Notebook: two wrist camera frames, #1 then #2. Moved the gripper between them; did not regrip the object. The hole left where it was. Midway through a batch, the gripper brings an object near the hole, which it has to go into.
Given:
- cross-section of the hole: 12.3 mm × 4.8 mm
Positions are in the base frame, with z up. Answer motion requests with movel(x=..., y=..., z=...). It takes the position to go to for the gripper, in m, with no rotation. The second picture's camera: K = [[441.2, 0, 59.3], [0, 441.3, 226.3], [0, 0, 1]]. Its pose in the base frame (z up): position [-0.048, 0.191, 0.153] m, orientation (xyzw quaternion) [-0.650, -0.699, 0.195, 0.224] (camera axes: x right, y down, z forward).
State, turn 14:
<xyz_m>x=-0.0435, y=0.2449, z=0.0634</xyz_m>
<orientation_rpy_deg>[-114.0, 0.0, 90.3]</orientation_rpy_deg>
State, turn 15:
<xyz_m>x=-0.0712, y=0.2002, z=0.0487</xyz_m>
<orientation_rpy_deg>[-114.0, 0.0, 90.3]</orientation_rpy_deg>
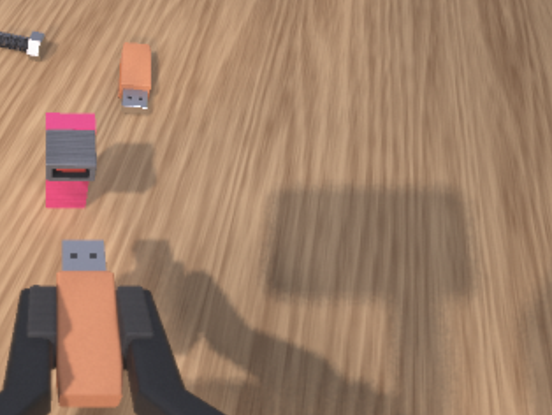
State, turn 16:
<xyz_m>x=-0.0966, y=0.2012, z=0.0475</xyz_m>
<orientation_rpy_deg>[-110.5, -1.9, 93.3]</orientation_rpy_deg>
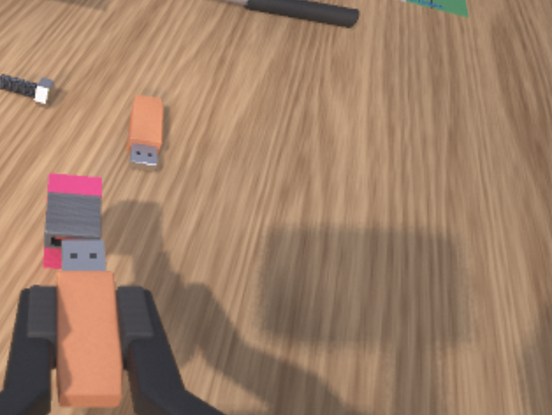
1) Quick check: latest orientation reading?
[-110.5, -1.9, 93.3]
